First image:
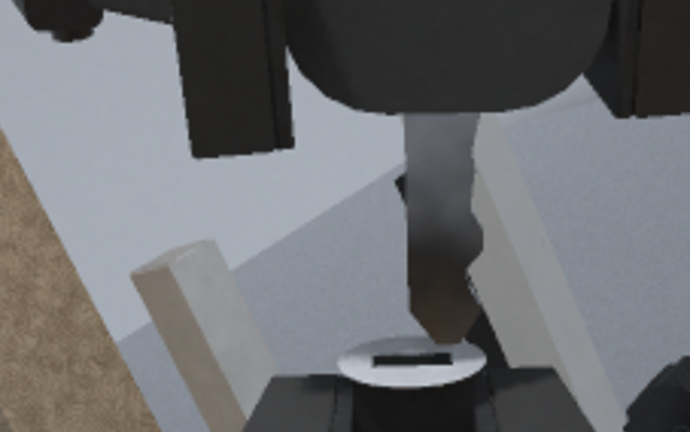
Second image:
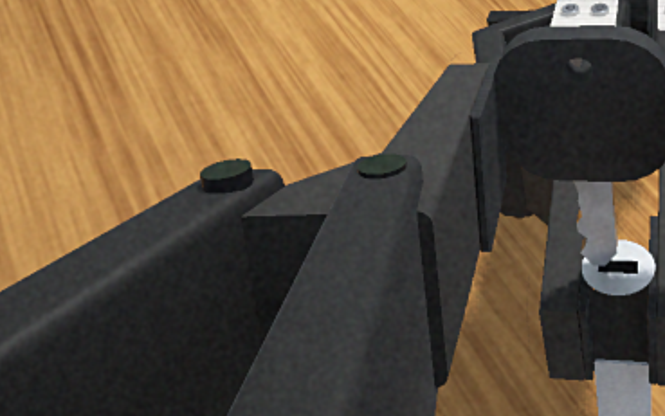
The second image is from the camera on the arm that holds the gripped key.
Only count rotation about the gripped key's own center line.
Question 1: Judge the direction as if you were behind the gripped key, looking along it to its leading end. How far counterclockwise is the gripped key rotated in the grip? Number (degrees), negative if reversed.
-8
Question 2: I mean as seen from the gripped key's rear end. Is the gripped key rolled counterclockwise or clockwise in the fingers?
clockwise
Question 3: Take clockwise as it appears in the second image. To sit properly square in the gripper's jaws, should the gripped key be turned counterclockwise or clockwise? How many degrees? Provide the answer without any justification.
8° counterclockwise
